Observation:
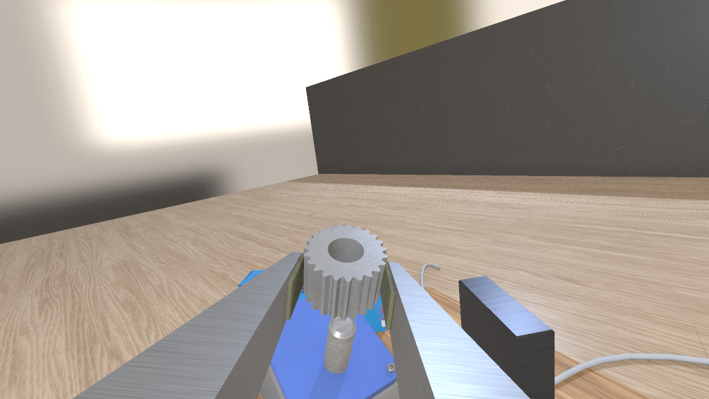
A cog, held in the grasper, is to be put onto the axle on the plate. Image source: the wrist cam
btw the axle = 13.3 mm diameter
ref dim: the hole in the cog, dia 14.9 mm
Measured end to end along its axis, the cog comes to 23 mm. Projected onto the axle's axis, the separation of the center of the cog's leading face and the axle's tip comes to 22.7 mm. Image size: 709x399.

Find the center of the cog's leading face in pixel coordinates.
(342, 287)
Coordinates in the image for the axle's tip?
(342, 324)
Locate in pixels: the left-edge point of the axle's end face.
(333, 322)
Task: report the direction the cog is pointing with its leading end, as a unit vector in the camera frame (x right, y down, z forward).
[-0.09, 0.83, 0.55]
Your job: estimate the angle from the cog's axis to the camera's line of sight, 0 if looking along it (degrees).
42
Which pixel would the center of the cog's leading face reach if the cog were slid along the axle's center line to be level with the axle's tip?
(336, 319)
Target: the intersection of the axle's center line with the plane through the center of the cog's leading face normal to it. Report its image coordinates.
(348, 292)
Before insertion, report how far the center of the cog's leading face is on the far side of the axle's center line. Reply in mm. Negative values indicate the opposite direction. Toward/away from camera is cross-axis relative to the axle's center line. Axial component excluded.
+2.0
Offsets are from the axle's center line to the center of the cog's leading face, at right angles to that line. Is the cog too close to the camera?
No.
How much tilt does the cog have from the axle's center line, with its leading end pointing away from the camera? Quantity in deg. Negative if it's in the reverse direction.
0
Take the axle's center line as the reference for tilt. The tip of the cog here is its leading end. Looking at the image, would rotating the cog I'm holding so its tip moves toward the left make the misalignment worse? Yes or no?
No
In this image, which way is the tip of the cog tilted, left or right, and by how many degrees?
Right, 2 degrees
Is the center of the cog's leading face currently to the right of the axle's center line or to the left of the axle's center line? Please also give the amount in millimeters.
3.2 mm left
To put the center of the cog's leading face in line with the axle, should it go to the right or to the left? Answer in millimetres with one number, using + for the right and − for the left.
+3.2
